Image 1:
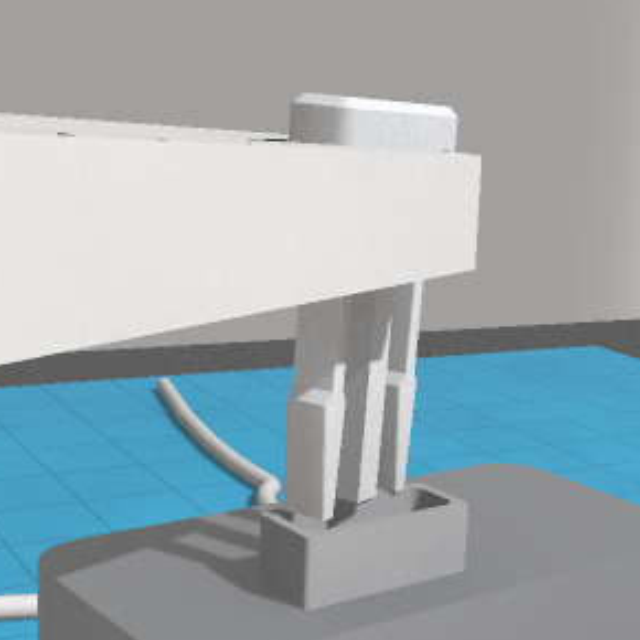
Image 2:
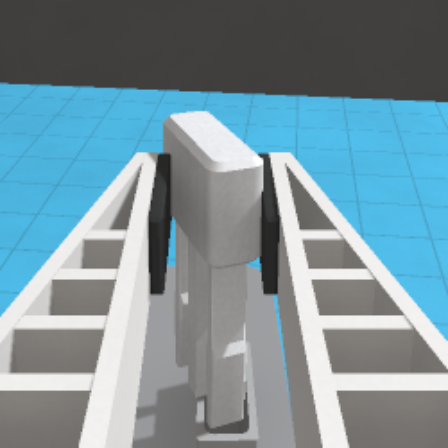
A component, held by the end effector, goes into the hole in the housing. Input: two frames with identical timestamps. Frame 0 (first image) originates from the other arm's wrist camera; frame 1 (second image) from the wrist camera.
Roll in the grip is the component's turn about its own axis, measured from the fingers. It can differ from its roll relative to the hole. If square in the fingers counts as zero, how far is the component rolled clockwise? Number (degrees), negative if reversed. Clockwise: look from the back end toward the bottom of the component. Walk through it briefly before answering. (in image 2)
Across its bottom, its midline runs from (191, 392) to (223, 384)
Square in the fingers, that would run from (190, 388) to (224, 388)
So it's rolled about 22° counterclockwise
=> -22
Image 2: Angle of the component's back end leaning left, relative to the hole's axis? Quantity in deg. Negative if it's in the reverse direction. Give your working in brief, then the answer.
Bottom at (207, 388)
30 mm back along its center line: (209, 214)
If it were straight, that would be at (207, 217)
The difference has a component of 1.7 px right
At about 6.73 px/mm, that's 1.7 / 6.73 = 0.3 mm
Its back end leans asin(0.3 / 30) = 1° that way, so its bottom points left
=> -1
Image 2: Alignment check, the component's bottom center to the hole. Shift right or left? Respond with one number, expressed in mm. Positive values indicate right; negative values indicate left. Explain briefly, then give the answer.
Bottom at (207, 388), hole at (225, 386)
Gap along the axis ≈ 0.4 mm
Pushed straight in, it lands at (207, 390)
Its miss has a component of 17.7 px left
Scale that way ≈ 6.3 px/mm
Offset = 17.7 / 6.3 = 2.8 mm
=> 2.8
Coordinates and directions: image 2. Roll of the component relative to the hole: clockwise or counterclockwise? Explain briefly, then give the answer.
Across its bottom, its midline runs from (191, 392) to (223, 384)
Matched to the hole, that would run from (190, 388) to (224, 388)
So it's rolled about 21° counterclockwise
=> counterclockwise
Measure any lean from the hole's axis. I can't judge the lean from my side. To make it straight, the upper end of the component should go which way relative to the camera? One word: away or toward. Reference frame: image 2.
toward
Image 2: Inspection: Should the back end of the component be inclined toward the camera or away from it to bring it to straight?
The back end should be inclined 2° toward the camera.
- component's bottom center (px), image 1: (345, 498)
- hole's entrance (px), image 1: (367, 508)
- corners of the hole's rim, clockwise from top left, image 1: (274, 514), (417, 486), (455, 502), (310, 532)
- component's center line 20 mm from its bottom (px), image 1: (361, 317)
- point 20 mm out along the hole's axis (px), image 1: (377, 325)
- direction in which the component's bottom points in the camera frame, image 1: [-0.10, 0.98, 0.18]
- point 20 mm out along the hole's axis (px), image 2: (226, 276)
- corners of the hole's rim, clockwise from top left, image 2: (204, 346), (243, 346), (250, 433), (204, 434)
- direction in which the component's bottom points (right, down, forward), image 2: [-0.01, 0.98, 0.22]
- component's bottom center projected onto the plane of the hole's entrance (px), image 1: (345, 502)
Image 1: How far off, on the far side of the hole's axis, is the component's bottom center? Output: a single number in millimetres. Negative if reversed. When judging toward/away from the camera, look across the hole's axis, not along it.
1.7
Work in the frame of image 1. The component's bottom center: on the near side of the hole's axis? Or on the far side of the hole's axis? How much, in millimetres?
1.7 mm to the far side
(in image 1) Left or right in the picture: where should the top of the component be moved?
Left
